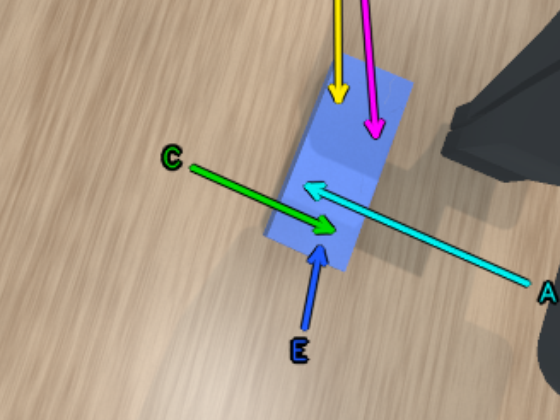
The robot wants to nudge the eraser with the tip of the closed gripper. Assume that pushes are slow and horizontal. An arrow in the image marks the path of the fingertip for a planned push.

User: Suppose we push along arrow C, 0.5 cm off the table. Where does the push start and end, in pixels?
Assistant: From (192, 167) to (331, 230)

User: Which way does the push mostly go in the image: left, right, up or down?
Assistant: right

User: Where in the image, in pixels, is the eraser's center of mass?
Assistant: (338, 159)

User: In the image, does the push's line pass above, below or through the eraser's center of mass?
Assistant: Below it

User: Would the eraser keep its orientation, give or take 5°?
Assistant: No
